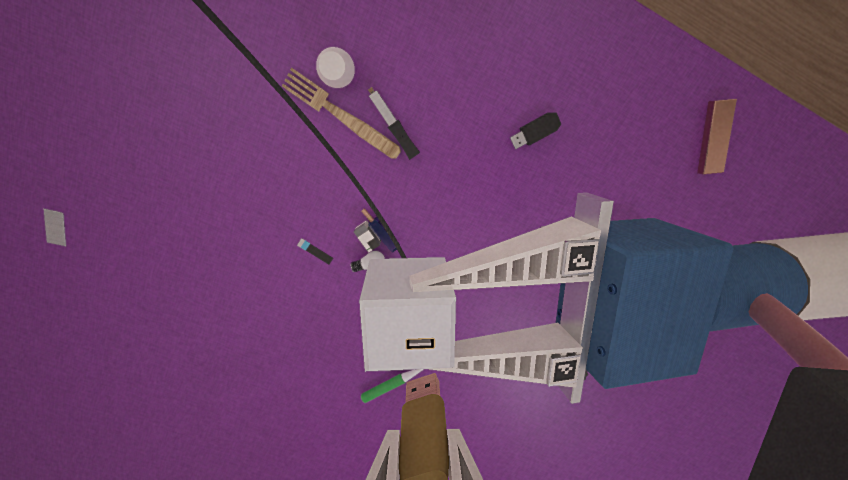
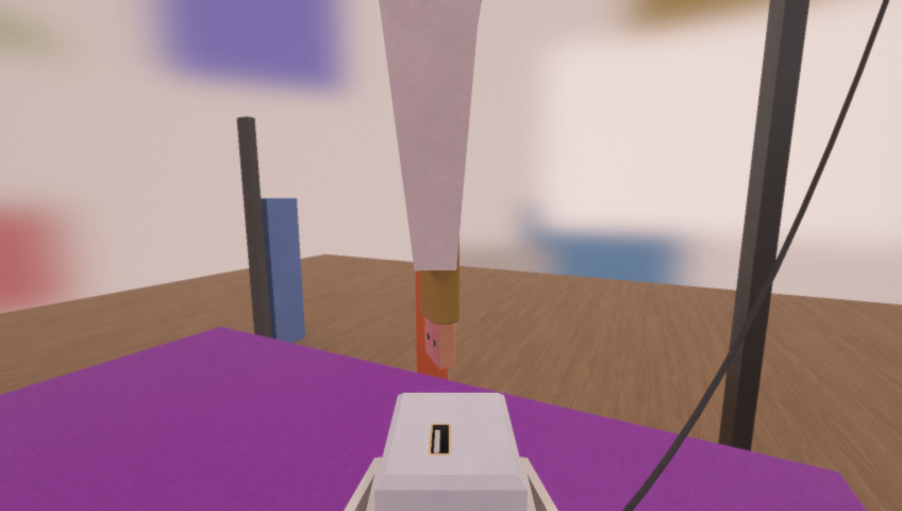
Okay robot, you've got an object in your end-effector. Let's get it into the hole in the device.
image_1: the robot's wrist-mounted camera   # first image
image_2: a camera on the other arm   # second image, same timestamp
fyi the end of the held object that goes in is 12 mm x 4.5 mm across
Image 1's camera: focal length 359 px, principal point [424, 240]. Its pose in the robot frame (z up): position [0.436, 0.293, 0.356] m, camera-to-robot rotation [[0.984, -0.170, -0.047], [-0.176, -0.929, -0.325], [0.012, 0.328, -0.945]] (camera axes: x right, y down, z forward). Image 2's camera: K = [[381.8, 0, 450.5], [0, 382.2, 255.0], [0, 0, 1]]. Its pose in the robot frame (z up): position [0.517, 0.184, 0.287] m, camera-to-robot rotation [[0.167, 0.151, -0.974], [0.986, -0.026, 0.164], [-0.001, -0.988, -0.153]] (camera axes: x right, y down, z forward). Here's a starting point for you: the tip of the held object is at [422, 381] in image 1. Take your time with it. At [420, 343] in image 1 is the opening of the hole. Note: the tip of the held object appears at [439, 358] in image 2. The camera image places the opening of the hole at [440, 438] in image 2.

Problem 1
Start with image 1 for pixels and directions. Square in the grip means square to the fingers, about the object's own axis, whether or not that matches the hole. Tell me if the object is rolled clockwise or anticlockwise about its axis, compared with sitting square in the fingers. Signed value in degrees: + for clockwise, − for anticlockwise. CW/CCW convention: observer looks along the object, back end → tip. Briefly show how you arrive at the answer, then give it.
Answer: Across its tip, its midline runs from [408, 386] to [437, 376]
Square in the fingers, that would run from [407, 381] to [438, 381]
So it's rolled about 21° anticlockwise
=> -21

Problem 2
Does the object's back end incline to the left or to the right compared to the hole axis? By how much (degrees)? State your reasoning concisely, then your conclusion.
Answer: Tip at [422, 381]
30 mm back along its center line: [423, 450]
If it were straight, that would be at [427, 449]
The difference has a component of 3.6 px to the left
At about 3.27 px/mm, that's 3.6 / 3.27 = 1.1 mm
Its back end leans asin(1.1 / 30) = 2° that way, so its tip points to the right
=> 2° left

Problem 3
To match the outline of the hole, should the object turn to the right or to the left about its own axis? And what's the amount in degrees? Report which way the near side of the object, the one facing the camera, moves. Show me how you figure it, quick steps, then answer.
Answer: Across its tip, its midline runs from [408, 386] to [437, 376]
Matched to the hole, that would run from [407, 381] to [438, 381]
So it's rolled about 21° to the left
=> 21° right

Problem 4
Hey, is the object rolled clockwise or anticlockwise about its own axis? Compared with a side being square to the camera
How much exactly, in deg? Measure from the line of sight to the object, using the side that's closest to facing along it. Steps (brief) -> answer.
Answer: Across its tip, its midline runs from [408, 386] to [437, 376]
Square to the camera, that would run from [407, 381] to [438, 381]
So it's rolled about 21° anticlockwise
=> 21° anticlockwise
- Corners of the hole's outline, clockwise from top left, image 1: [406, 339], [434, 338], [434, 347], [406, 348]
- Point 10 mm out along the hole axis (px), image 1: [421, 358]
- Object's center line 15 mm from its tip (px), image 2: [439, 304]
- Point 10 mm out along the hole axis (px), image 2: [440, 406]
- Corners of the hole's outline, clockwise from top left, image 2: [432, 424], [448, 424], [448, 453], [430, 453]
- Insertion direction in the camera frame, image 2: [0.00, 0.98, 0.19]
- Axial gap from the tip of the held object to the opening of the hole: 24.1 mm
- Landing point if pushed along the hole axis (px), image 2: [440, 438]
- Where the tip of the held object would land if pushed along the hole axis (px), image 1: [420, 343]
